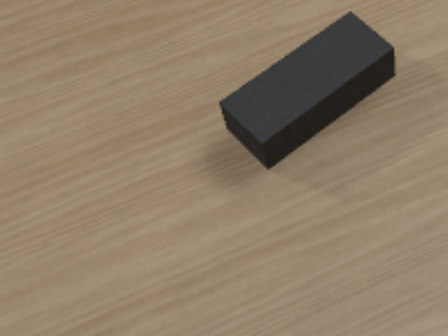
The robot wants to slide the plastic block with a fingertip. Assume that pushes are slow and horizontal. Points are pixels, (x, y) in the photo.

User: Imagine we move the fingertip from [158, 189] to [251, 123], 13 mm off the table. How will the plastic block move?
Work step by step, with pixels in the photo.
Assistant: In the photo, it goes mostly right.
The center of mass is at [310, 88]. Projected to the push's height, it's at [309, 81].
The push's line passes through the center of mass.
Pushing right, through the center of mass, slides it with almost no turn.
Answer: It slides along with almost no turn.
